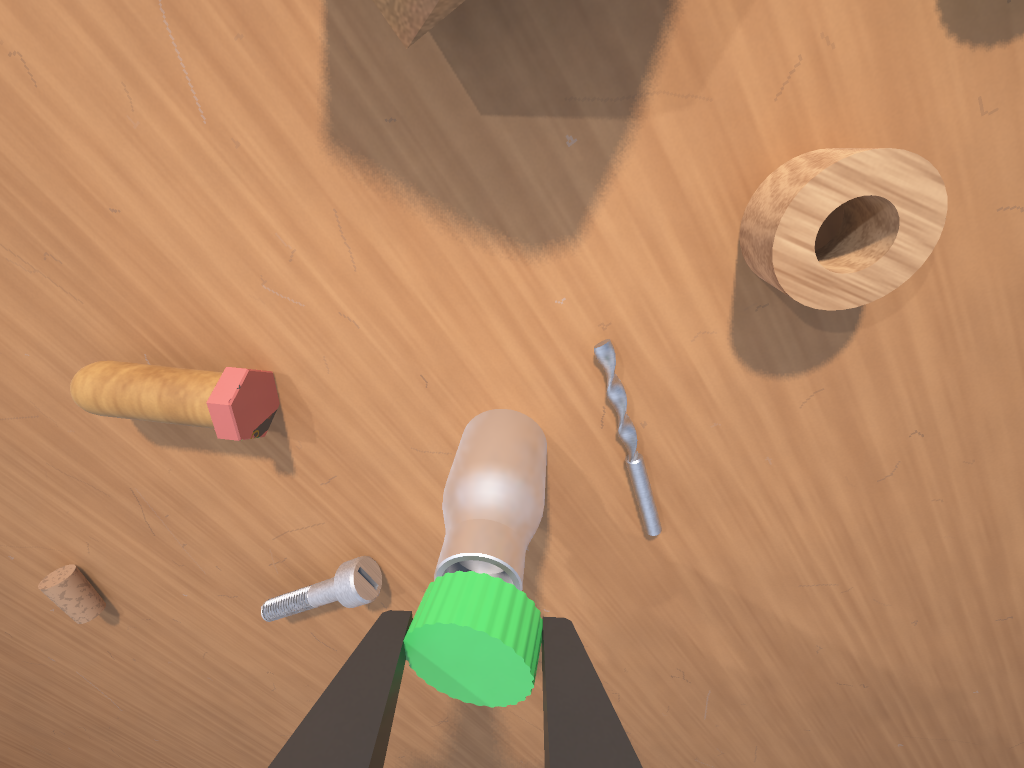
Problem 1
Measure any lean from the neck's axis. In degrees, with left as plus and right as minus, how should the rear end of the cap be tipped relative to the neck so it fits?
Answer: -7°

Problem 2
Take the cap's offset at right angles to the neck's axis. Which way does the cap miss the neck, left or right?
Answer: right
